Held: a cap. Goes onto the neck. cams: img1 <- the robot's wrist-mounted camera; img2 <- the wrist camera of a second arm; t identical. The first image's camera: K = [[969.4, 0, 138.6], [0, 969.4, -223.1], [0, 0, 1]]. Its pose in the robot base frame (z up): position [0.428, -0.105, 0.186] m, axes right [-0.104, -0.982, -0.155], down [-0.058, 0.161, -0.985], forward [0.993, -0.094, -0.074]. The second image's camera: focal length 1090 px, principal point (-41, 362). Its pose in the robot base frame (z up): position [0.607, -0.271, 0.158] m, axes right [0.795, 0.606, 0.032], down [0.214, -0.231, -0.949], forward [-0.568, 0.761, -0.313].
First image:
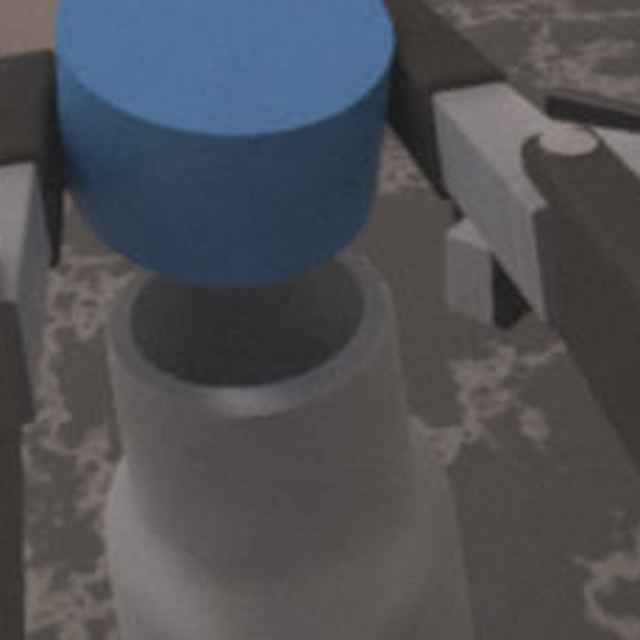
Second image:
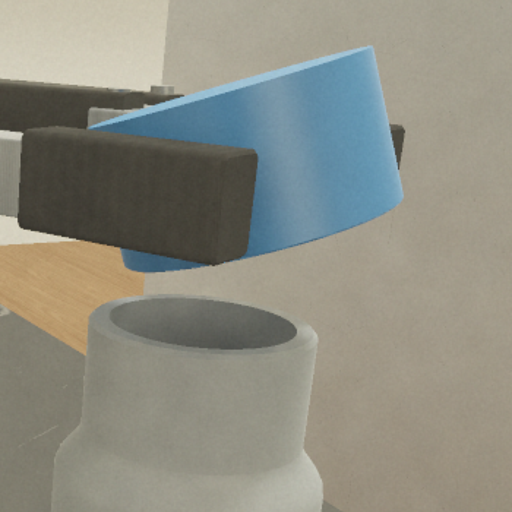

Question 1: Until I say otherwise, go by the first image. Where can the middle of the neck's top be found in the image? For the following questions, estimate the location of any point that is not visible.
(245, 304)

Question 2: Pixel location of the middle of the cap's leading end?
(218, 155)

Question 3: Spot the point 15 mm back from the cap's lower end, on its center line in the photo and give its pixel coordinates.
(221, 58)

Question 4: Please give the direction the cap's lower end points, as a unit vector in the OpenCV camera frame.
[0.01, 0.93, 0.37]

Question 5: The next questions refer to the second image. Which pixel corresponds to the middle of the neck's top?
(201, 321)

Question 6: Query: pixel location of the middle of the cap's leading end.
(258, 231)

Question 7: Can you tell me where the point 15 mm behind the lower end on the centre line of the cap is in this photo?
(235, 130)

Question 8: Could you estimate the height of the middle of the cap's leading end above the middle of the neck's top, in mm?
15.3

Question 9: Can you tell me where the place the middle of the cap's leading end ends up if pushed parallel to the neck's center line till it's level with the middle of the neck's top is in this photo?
(246, 331)

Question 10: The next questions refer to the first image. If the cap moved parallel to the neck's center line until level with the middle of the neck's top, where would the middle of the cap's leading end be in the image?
(236, 268)

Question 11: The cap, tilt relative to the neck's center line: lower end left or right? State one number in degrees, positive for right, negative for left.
-8

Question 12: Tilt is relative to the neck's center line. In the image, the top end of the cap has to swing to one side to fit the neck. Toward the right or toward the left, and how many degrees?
Toward the left, 8°

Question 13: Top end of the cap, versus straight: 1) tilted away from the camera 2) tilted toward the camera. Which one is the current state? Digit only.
2

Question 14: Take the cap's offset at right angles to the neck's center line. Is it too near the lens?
No

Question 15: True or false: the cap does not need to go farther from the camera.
True

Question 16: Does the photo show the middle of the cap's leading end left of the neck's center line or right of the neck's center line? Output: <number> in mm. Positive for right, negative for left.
-0.4

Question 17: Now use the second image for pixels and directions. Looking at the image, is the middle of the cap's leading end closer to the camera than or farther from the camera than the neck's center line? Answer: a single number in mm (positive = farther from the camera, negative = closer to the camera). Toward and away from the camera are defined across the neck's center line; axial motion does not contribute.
-3.4

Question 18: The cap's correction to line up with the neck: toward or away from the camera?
Away
